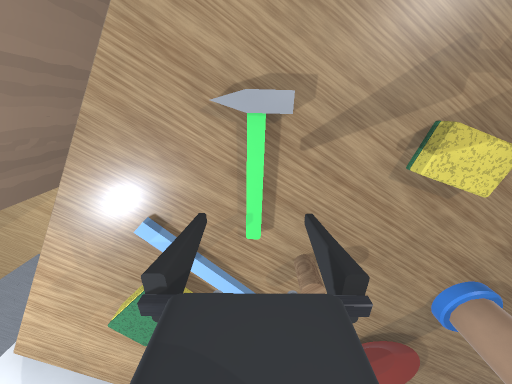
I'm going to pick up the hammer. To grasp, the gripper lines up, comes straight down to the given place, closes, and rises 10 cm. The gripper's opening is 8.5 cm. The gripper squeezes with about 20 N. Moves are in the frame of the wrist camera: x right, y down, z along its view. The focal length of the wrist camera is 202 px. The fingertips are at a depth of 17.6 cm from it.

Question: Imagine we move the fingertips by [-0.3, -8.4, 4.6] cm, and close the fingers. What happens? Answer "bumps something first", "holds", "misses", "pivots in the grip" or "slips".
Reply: holds

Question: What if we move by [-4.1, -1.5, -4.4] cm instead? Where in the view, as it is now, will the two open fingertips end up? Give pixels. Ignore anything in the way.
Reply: [128, 203] and [258, 204]

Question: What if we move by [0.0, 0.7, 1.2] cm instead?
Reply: [209, 224] and [301, 224]
